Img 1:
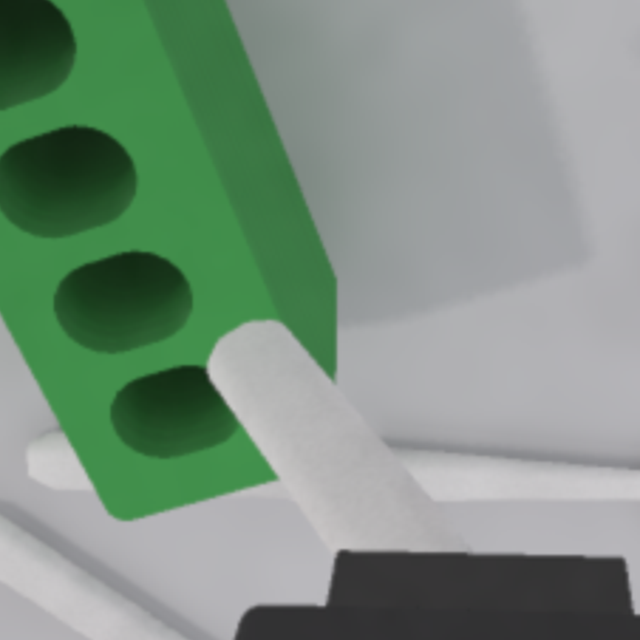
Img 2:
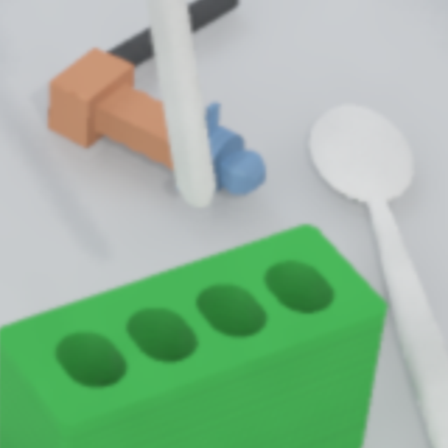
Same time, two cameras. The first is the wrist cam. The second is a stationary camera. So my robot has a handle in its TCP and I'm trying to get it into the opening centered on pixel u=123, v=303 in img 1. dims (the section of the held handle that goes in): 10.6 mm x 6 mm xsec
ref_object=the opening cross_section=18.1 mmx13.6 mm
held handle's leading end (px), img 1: [240, 342]
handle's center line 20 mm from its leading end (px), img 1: [292, 410]
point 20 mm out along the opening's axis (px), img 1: [104, 389]
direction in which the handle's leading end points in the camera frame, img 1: [-0.31, -0.44, 0.84]
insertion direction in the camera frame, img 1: [0.02, -0.60, 0.80]
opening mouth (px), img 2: [231, 310]
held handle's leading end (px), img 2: [198, 202]
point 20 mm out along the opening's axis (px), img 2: [238, 242]
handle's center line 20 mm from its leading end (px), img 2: [185, 118]
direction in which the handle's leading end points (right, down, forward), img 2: [0.17, 0.89, 0.42]
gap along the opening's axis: 18.5 mm
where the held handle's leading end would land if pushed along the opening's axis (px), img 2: [193, 264]
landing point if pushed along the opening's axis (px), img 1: [247, 264]
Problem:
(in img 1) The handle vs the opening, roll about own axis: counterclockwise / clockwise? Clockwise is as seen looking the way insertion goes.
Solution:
counterclockwise
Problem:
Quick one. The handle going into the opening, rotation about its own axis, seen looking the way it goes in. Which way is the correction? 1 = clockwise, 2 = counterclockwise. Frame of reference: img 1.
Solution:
1
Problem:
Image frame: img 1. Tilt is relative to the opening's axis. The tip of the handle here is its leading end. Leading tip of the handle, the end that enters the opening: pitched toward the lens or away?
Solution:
Away
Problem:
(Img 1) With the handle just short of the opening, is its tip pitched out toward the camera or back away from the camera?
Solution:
Back away from the camera
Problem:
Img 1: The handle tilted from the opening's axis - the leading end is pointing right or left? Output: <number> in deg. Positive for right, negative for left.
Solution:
-18
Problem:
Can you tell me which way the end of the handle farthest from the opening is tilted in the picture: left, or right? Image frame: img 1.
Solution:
Right
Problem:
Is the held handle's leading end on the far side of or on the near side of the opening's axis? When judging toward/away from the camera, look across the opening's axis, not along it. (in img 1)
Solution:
near side
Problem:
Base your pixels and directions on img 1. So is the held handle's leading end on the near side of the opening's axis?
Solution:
yes
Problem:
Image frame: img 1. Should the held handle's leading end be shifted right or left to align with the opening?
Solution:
left
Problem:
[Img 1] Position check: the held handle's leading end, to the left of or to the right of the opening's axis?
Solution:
right
